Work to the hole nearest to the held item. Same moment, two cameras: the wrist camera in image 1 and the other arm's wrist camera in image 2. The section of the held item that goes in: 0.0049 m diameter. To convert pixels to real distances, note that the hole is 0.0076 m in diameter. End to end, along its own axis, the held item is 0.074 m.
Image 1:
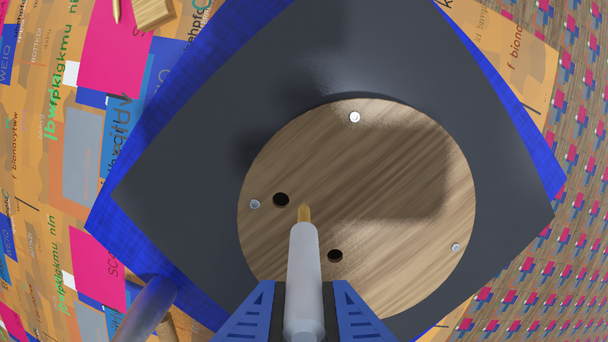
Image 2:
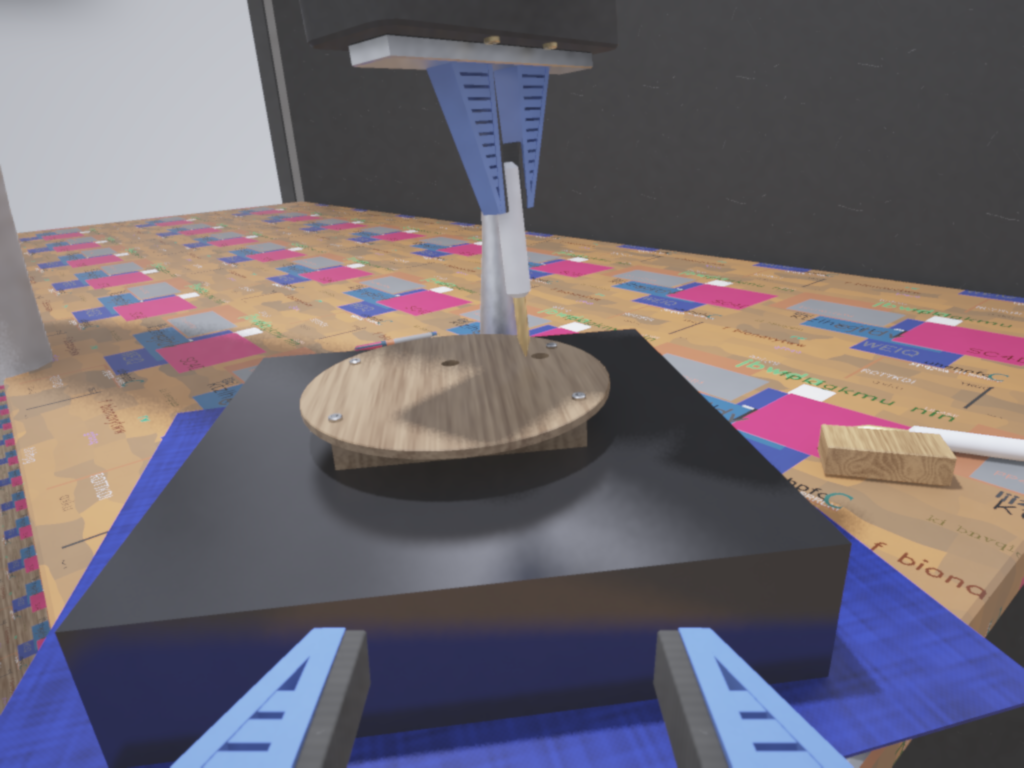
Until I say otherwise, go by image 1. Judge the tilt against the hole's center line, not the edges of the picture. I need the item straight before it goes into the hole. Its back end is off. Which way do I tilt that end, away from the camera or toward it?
Toward the camera.
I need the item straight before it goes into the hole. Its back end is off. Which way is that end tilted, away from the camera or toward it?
Away from the camera.
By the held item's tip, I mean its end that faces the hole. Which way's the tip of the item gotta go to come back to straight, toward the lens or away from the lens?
Away
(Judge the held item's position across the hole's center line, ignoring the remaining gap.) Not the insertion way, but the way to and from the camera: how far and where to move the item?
1.5 mm farther from the camera
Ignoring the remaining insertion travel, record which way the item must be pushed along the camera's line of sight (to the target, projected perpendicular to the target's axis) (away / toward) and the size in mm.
Away, 1.5 mm
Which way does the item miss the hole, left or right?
right
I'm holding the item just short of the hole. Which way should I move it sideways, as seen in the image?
Left.
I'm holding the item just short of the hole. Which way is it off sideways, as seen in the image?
Right.
